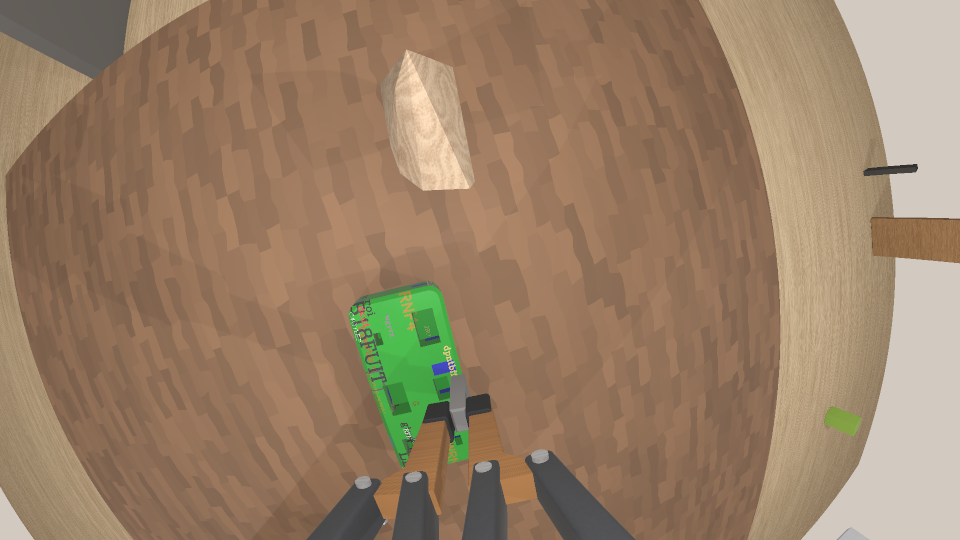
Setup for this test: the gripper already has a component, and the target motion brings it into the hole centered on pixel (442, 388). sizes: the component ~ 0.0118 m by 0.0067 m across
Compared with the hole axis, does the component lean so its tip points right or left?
right
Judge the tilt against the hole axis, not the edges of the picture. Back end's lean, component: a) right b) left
b
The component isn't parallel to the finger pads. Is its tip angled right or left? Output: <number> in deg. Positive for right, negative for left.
0
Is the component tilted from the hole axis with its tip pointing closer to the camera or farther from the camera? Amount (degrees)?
4° closer
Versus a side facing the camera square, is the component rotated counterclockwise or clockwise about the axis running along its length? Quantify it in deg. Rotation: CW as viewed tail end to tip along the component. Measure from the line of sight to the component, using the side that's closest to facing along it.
12° counterclockwise
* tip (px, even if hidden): (460, 384)
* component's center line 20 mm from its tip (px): (460, 407)
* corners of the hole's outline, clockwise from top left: (432, 379), (446, 375), (452, 397), (439, 400)
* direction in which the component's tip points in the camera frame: [-0.05, -0.18, 0.98]
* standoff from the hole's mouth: 0.9 mm
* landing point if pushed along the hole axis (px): (460, 383)
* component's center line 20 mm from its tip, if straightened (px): (466, 403)
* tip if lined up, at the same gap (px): (443, 389)
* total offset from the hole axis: 8.5 mm
